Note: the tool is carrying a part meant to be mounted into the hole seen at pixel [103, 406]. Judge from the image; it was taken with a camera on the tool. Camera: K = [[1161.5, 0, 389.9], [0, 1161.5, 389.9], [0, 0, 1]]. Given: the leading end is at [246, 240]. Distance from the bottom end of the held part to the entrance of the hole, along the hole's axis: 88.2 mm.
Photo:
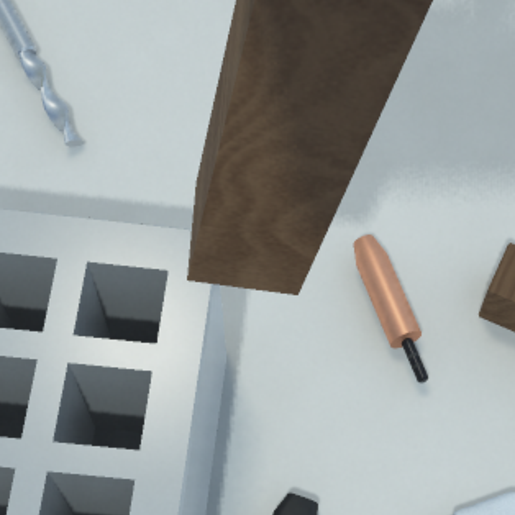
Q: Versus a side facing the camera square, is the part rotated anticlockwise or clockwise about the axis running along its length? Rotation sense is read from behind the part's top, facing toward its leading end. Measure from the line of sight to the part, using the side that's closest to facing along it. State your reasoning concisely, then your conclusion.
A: Across its leading end, its midline runs from [195, 232] to [296, 247]
Square to the camera, that would run from [197, 223] to [294, 256]
So it's rolled about 12° anticlockwise
Answer: Anticlockwise
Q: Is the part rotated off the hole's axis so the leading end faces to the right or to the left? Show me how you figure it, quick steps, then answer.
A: Leading end at [246, 240]
50 mm back along its center line: [306, 55]
If it were straight, that would be at [238, 42]
The difference has a component of 64.0 px to the right
At about 8.07 px/mm, that's 64.0 / 8.07 = 7.9 mm
Its top leans asin(7.9 / 50) = 9° that way, so its leading end points to the left
Answer: Left
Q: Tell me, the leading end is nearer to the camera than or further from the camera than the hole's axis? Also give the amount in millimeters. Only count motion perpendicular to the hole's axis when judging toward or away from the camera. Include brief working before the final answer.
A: Leading end at [246, 240], hole at [103, 406]
Gap along the axis ≈ 88.2 mm
Pushed straight in, it lands at [253, 424]
Its miss has a component of 48.7 px nearer to the camera
Scale that way ≈ 4.04 px/mm
Offset = 48.7 / 4.04 = 12.1 mm
Answer: 12.1 mm nearer
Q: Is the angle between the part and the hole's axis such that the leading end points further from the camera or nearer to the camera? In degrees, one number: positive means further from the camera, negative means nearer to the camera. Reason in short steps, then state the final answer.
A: Leading end at [246, 240]
50 mm back along its center line: [306, 55]
If it were straight, that would be at [238, 42]
The difference has a component of 19.8 px nearer to the camera
At about 6.83 px/mm, that's 19.8 / 6.83 = 2.9 mm
Its top leans asin(2.9 / 50) = 3° that way, so its leading end points further from the camera
Answer: 3
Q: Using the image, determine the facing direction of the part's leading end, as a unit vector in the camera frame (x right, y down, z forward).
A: [-0.26, 0.34, 0.90]
